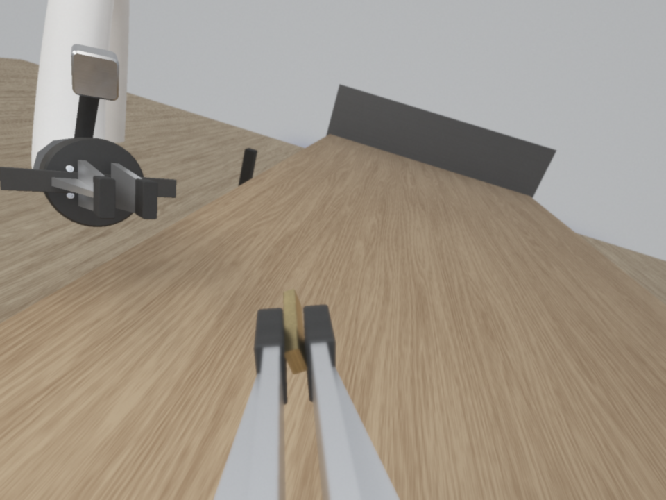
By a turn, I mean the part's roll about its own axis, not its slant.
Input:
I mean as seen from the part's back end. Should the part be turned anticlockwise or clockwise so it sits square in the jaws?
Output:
Clockwise
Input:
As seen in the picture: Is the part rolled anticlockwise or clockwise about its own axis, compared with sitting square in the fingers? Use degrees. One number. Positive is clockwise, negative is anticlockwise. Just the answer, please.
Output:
-17
